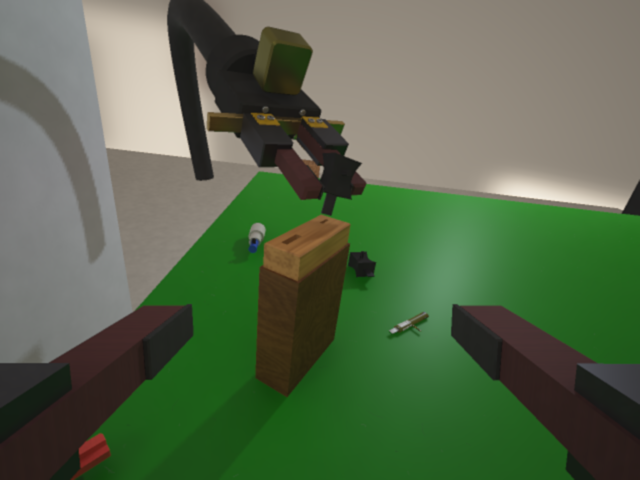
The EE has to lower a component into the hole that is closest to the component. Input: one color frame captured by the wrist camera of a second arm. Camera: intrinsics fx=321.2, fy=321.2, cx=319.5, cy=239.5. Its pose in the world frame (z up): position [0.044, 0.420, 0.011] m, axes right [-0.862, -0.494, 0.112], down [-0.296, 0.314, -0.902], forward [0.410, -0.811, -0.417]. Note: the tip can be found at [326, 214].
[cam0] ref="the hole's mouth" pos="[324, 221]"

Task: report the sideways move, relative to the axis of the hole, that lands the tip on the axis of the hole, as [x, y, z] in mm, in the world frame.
[-1.5, 4.6, 0.0]
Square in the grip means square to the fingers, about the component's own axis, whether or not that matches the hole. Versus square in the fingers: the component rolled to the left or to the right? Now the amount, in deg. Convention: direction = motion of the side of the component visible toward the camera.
Hard to tell from this view: somewhere between 43 degrees left and 2 degrees left. A closer look or another angle would help.
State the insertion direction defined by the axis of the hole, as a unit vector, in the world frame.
[0.00, 0.00, -1.00]
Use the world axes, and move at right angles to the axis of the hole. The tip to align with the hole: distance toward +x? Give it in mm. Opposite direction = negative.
-1.5
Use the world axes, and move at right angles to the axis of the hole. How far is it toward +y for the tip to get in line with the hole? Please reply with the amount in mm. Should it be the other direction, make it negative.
4.6
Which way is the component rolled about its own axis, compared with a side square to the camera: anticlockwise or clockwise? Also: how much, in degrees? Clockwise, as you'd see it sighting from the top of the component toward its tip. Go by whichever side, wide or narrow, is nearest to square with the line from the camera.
Can't tell exactly from this view: somewhere between 7 degrees clockwise and 33 degrees anticlockwise. A closer look or another angle would help.
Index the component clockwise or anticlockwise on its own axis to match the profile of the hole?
anticlockwise
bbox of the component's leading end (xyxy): [320, 213, 331, 216]
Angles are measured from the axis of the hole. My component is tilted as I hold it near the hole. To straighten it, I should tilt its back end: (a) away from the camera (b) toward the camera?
b
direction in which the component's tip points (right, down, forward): [-0.27, 0.96, 0.10]
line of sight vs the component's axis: 89 degrees
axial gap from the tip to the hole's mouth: 3.2 mm
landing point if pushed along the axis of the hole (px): [325, 218]
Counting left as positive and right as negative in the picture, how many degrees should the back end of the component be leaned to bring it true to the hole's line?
9°
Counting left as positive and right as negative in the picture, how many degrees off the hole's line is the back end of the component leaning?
-9°
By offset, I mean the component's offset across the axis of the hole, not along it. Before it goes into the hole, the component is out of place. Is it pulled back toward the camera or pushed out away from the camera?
Pushed out
